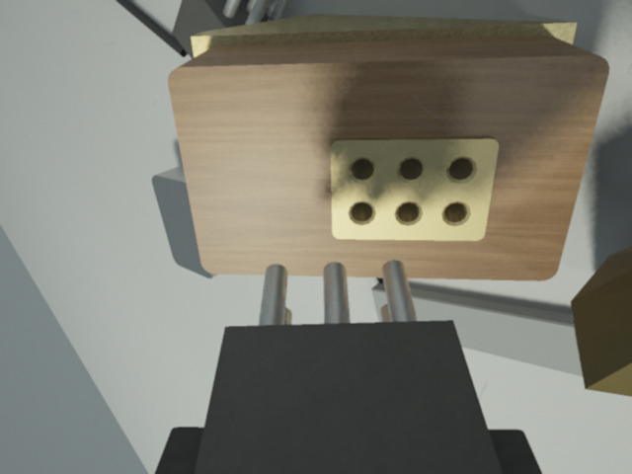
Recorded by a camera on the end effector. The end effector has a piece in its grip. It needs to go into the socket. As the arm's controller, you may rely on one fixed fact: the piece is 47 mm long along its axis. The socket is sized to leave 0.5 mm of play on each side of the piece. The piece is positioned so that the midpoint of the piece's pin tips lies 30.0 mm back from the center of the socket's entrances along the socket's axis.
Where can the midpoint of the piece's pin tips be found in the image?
[335, 292]
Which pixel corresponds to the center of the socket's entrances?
[410, 192]
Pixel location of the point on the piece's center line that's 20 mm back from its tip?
[338, 368]
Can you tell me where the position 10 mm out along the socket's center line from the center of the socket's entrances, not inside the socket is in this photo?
[413, 210]
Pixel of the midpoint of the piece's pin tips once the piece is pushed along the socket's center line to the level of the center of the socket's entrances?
[341, 224]
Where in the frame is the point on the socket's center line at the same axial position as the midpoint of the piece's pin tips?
[422, 256]
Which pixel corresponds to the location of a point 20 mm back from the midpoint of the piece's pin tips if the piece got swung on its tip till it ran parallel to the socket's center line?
[329, 360]
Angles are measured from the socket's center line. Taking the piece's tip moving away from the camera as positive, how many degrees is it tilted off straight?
-6.2°
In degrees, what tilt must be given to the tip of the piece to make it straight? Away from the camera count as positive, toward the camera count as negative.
+6.2°
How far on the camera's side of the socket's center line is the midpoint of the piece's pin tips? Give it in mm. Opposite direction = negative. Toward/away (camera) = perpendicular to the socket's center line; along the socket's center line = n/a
-8.4
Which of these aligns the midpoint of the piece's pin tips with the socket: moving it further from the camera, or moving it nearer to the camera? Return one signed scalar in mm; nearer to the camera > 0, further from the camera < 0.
8.4
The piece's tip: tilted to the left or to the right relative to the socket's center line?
left
